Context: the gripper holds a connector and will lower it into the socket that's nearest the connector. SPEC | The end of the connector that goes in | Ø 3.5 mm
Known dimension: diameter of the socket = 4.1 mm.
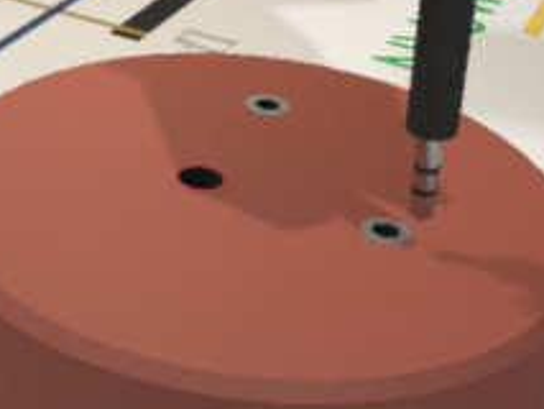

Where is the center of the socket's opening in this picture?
(386, 230)
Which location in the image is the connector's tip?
(420, 216)
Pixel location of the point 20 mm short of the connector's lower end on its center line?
(436, 87)
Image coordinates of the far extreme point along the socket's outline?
(387, 223)
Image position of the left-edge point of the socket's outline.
(371, 228)
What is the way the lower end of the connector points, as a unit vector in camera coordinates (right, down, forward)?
[-0.06, 0.82, 0.57]
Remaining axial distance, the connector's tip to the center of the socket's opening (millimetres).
5.5 mm
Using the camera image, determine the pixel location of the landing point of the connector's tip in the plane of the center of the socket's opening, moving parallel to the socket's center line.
(413, 250)
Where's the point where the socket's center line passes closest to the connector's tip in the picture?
(392, 197)
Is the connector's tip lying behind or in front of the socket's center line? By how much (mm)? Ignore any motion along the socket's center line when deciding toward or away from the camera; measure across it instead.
3.8 mm in front
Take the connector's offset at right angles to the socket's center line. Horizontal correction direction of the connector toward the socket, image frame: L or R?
L
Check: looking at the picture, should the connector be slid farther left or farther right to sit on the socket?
Farther left
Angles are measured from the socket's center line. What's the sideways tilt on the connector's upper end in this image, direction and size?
Left, 3°
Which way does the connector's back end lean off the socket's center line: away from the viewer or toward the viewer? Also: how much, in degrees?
4° toward
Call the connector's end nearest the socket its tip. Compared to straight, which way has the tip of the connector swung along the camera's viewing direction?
Away from the camera
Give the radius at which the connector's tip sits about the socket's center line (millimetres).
5.8
